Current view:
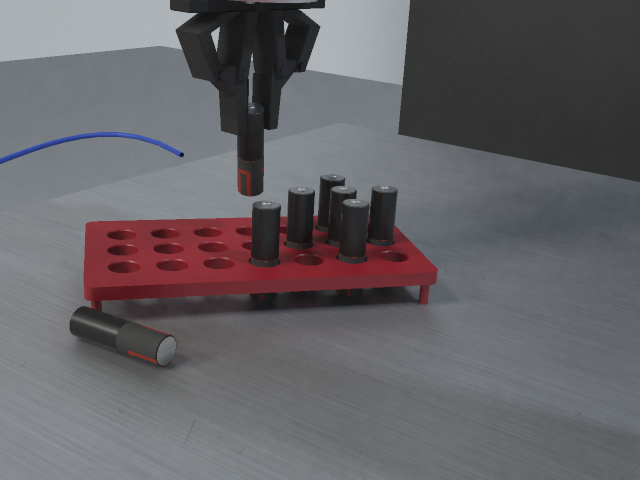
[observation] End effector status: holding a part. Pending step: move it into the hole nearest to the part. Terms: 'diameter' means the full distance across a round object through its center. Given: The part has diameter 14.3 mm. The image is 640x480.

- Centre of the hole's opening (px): [249, 230]
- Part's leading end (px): [250, 190]
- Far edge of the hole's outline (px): [249, 226]
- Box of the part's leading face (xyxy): [237, 183, 263, 196]
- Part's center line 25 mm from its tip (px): [250, 150]
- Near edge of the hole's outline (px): [249, 235]
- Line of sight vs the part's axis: 59°
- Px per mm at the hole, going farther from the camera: 0.6
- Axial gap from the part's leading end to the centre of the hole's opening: 24.3 mm
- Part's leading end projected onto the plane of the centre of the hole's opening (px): [249, 231]

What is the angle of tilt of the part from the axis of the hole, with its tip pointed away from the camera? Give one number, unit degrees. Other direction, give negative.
+15

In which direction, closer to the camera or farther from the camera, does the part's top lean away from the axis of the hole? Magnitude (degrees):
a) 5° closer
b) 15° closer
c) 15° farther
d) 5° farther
b
